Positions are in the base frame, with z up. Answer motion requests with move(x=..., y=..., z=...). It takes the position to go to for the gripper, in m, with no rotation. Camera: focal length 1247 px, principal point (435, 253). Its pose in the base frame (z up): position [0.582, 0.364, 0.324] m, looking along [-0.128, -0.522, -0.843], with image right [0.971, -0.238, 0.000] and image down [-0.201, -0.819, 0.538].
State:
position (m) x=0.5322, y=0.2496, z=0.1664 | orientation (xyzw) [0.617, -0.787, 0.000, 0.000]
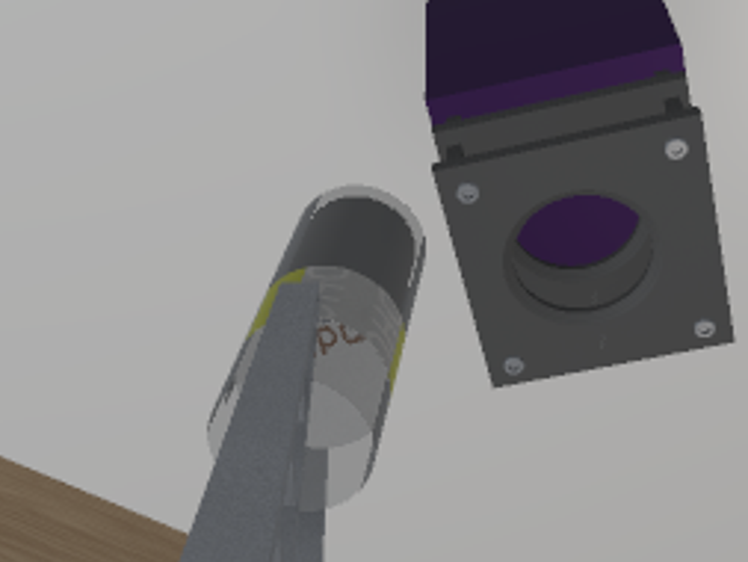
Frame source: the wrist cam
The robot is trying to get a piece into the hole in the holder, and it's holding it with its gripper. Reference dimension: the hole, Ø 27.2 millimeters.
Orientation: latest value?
[0.617, -0.787, 0.000, 0.000]
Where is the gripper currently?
x=0.5322, y=0.2496, z=0.1664
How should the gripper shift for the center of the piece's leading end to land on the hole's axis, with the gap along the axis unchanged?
move(x=0.5724, y=0.2345, z=0.1664)
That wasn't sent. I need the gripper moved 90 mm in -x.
move(x=0.4422, y=0.2496, z=0.1664)
